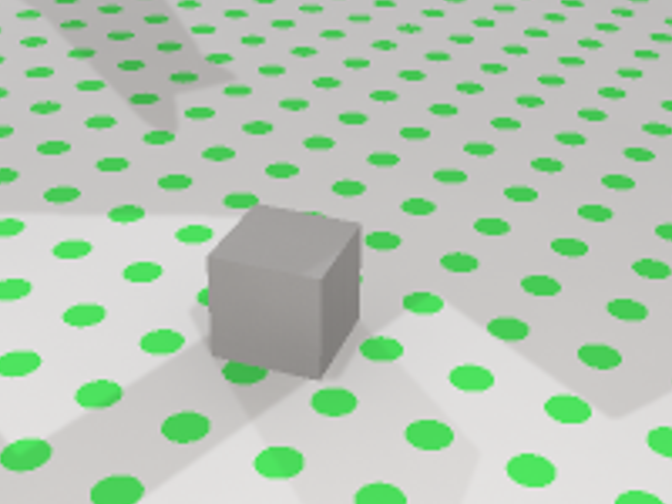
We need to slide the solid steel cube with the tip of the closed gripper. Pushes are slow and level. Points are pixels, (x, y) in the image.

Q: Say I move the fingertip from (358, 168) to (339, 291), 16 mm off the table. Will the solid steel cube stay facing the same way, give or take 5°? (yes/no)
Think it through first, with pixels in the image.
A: In the image, it goes mostly down.
The center of mass is at (286, 289). Projected to the push's height, it's at (286, 266).
The push's line passes right of the center of mass.
Pushing down, right of the center of mass, turns it clockwise.
Answer: no
